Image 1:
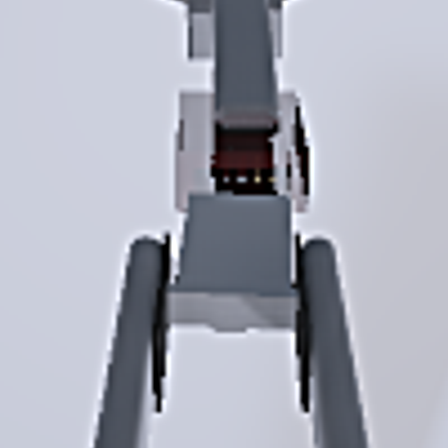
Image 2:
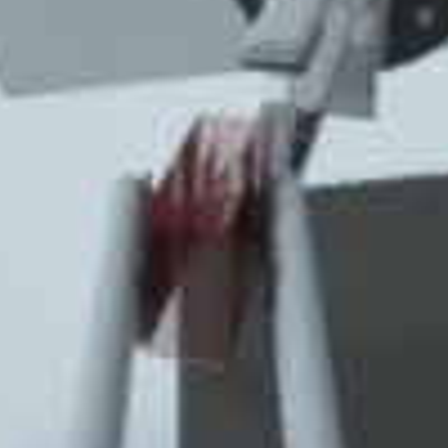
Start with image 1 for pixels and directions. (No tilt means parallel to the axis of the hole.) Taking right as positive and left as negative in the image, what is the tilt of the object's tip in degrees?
5°

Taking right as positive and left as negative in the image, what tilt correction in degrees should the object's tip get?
-5°

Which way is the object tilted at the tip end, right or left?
Right

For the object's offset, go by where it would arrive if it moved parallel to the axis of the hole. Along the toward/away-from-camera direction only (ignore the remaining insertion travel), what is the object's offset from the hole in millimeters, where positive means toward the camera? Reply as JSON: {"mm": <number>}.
{"mm": 3}

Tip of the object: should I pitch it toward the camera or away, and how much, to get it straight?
Away, 6°
